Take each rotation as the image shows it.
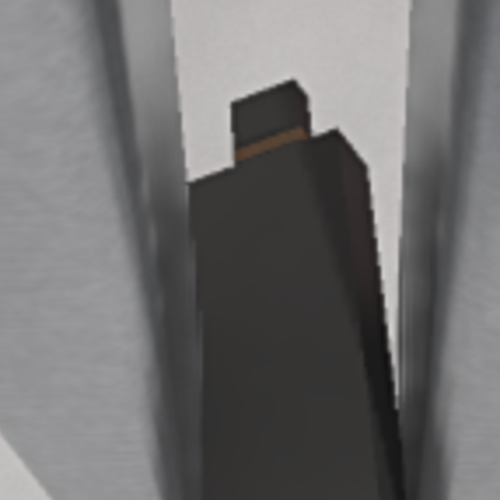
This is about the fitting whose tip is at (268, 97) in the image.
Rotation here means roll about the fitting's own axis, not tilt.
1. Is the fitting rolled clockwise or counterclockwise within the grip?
counterclockwise
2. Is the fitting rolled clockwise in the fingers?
no
